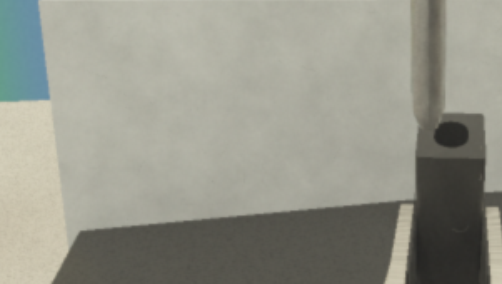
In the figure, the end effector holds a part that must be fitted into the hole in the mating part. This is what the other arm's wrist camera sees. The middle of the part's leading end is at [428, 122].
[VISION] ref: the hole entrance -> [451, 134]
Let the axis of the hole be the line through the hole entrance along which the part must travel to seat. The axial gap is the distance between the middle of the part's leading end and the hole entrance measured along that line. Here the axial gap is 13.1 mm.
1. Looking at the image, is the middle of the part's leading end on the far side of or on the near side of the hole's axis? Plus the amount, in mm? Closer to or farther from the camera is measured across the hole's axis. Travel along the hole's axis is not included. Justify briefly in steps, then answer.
Leading end at [428, 122], hole at [451, 134]
Gap along the axis ≈ 13.1 mm
Pushed straight in, it lands at [428, 180]
Its miss has a component of 46.6 px to the near side
Scale that way ≈ 2.89 px/mm
Offset = 46.6 / 2.89 = 16.1 mm
=> Near side, 16.1 mm
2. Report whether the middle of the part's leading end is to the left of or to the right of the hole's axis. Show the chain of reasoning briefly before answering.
Leading end at [428, 122], hole at [451, 134]
Gap along the axis ≈ 13.1 mm
Pushed straight in, it lands at [428, 180]
Its miss has a component of 22.3 px left
Scale that way ≈ 4.96 px/mm
Offset = 22.3 / 4.96 = 4.5 mm
=> Left
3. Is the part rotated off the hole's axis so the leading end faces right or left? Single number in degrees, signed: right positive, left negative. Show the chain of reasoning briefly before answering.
Leading end at [428, 122]
10 mm back along its center line: [428, 73]
If it were straight, that would be at [428, 73]
The difference has a component of 0.0 px right
At about 5.76 px/mm, that's 0.0 / 5.76 = 0.0 mm
Its tail end leans asin(0.0 / 10) = 0° that way
=> 0
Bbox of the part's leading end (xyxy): [418, 115, 438, 130]
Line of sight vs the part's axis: 57°
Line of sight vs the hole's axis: 56°
